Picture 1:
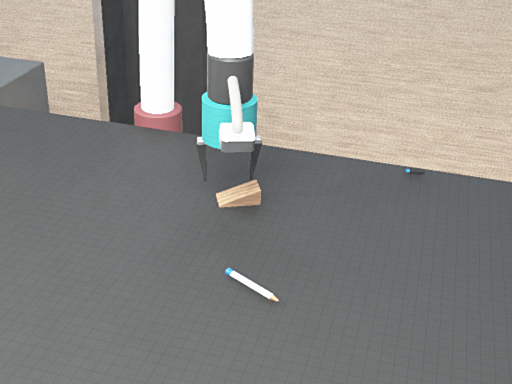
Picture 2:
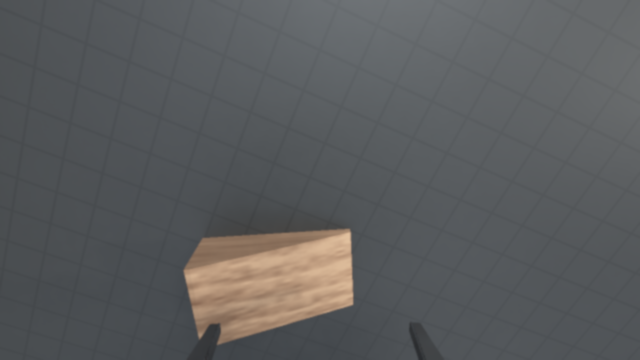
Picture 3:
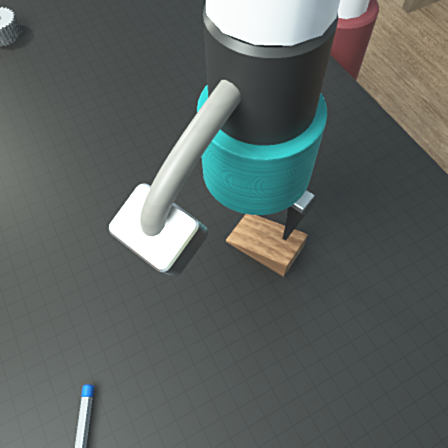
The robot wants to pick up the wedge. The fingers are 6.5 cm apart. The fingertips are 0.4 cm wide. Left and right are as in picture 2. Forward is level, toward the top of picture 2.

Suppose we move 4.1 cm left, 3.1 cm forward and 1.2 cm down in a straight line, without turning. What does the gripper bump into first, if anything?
Nothing
